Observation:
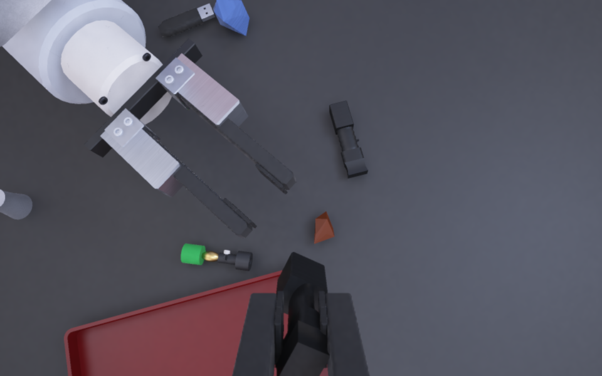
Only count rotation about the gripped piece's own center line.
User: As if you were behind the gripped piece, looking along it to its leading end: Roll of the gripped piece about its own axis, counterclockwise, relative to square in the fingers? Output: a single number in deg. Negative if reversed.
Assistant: -26
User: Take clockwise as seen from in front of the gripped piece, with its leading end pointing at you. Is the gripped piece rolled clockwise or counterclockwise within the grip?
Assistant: counterclockwise
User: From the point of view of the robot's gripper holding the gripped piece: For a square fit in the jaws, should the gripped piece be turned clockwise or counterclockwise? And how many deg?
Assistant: 26° counterclockwise
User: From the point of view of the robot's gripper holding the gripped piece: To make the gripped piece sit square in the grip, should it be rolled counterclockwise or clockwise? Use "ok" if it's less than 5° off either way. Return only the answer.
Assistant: counterclockwise
